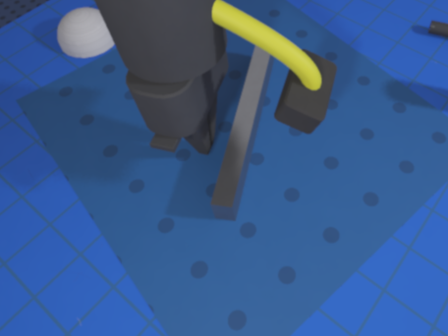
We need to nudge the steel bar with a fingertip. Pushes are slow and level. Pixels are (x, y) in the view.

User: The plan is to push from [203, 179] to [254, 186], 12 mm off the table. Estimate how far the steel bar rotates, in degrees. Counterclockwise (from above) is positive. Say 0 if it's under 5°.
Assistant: 19
